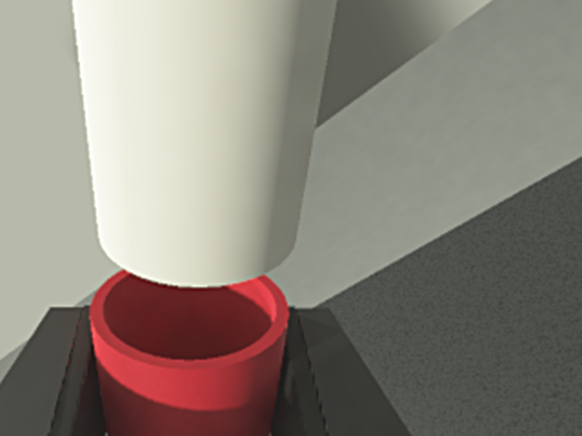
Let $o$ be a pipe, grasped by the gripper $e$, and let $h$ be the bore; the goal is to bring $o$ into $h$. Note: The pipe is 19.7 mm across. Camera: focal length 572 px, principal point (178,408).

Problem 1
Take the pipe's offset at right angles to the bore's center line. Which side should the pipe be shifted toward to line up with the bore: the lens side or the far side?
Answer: the far side
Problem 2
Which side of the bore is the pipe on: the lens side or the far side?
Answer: the lens side
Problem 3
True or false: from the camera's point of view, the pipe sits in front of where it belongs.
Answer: True
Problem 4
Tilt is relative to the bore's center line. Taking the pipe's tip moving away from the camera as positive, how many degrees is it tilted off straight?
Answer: 3°
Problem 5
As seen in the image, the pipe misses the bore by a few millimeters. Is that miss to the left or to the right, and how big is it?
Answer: To the right, 0.8 mm
